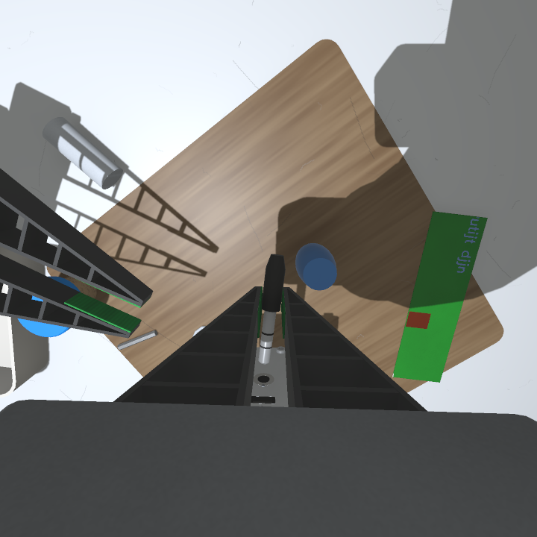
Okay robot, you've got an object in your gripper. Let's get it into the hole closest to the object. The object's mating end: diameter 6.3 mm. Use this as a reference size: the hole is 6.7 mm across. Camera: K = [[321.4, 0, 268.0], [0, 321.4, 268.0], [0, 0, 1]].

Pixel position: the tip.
(263, 362)

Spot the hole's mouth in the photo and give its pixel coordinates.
(263, 379)

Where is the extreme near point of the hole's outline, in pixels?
(263, 382)

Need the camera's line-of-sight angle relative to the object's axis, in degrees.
65°

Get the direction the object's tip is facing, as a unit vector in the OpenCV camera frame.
[-0.12, 0.98, 0.15]

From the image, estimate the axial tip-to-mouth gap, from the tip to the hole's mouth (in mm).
9.6 mm

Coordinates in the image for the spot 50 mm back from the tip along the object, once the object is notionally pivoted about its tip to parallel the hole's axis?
(265, 273)

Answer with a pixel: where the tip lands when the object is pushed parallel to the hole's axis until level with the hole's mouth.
(263, 377)

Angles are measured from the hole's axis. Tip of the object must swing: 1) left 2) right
2

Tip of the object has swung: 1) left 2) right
1

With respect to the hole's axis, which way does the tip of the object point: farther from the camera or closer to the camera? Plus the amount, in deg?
closer, 6°

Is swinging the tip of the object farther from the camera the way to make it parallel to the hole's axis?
yes

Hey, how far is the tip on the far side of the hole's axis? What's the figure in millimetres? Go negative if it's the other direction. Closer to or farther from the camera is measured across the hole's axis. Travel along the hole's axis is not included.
1.2
